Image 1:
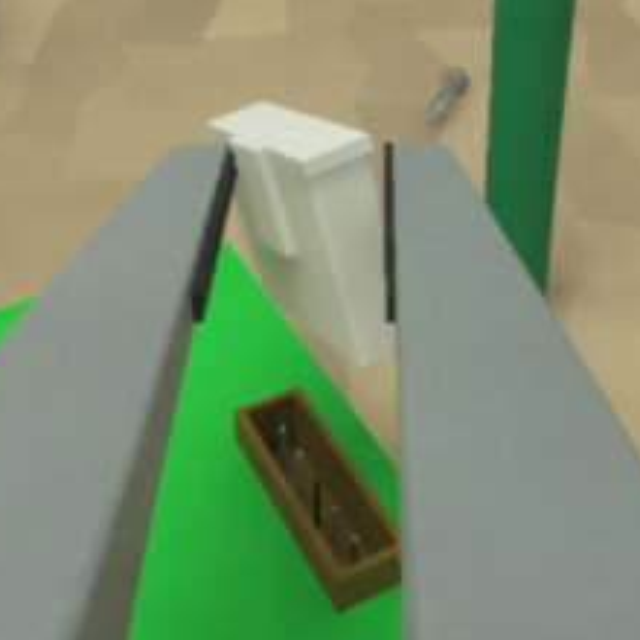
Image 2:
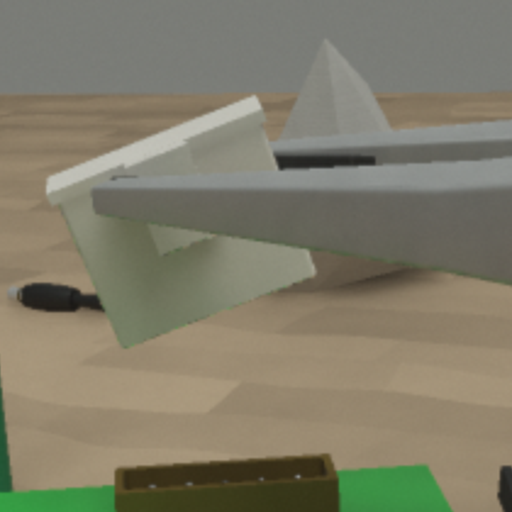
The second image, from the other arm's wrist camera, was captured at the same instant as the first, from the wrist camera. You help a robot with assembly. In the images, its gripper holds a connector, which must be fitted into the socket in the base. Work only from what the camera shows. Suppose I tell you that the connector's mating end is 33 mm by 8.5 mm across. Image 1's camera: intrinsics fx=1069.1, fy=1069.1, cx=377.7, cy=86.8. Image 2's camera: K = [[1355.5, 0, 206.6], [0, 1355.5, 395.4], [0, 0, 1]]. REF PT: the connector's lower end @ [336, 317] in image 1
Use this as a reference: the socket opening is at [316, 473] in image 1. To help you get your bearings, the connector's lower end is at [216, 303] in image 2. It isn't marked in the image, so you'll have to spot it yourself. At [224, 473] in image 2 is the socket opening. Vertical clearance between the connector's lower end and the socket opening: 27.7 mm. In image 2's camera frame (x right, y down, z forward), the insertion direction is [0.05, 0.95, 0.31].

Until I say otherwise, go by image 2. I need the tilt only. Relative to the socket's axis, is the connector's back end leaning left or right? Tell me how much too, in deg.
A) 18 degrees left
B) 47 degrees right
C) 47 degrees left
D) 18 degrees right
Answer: A

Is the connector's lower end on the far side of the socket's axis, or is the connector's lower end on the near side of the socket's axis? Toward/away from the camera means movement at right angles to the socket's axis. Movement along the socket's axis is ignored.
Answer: Far side

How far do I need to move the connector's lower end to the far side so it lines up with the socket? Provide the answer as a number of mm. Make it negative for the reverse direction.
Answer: -3.5

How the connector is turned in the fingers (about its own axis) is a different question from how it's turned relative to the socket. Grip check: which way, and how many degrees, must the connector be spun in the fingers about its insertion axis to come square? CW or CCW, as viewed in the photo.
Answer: CW 28°

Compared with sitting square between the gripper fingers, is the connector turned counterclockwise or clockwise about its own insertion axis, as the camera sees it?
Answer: Counterclockwise

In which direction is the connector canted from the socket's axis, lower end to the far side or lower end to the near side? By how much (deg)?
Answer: Far side, 8 degrees

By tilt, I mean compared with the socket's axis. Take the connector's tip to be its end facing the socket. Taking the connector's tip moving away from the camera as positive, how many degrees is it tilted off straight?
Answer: 8°
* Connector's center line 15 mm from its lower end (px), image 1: [306, 218]
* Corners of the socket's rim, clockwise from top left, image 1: [245, 412], [295, 393], [398, 543], [341, 569]
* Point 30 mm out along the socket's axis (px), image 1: [311, 311]
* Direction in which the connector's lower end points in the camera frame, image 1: [0.25, 0.94, 0.24]
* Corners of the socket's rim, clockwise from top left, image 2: [123, 470], [322, 457], [329, 476], [123, 490]
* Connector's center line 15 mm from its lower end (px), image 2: [182, 220]
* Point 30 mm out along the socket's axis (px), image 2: [215, 295]
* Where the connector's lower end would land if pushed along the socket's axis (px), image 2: [225, 465]
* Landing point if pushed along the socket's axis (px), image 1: [338, 465]

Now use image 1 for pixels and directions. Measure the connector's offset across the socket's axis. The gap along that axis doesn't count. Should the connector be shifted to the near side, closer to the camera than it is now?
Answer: Yes

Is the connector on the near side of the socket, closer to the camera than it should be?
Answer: No

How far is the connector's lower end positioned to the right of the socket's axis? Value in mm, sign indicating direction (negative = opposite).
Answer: +3.3

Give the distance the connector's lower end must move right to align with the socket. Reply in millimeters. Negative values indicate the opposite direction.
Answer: -3.3
